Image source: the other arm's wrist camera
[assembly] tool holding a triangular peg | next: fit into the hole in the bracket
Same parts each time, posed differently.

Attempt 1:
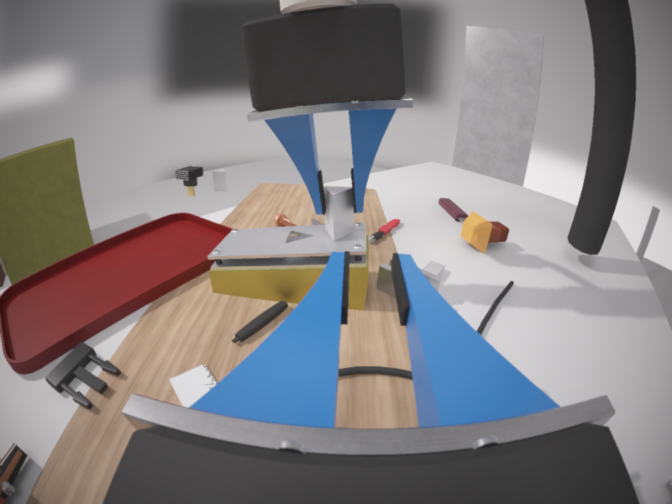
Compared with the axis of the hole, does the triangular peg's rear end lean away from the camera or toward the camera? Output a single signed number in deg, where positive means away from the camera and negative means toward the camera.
-2

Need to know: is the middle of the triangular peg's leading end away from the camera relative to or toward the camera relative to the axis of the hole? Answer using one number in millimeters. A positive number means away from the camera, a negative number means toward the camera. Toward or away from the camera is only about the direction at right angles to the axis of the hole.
-4.6

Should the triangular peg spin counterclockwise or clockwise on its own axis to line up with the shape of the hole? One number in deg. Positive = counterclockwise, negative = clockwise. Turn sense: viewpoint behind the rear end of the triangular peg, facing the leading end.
-22

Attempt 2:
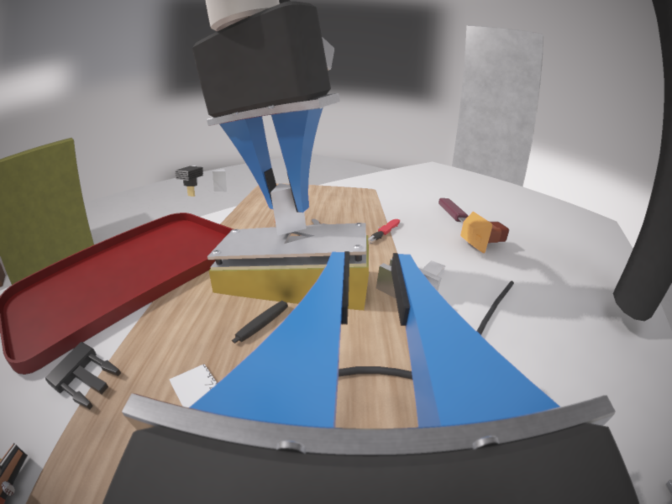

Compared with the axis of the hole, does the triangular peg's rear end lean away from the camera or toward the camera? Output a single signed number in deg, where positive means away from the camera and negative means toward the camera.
-2

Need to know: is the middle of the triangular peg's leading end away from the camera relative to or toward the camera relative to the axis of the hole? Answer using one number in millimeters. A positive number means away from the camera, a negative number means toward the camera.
8.4

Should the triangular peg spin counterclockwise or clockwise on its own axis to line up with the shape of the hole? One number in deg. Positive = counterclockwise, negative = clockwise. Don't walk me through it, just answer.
0

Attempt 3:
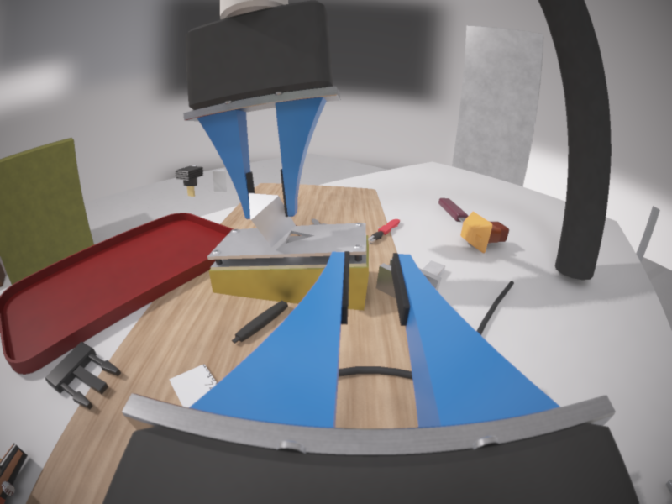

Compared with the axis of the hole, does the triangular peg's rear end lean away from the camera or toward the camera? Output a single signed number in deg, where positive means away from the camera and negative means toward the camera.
-31

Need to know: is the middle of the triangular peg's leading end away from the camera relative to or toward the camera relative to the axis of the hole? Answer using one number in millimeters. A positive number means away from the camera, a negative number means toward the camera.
-9.0

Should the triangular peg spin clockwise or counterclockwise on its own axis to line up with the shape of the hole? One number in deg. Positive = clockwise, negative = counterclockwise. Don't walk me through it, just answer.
13
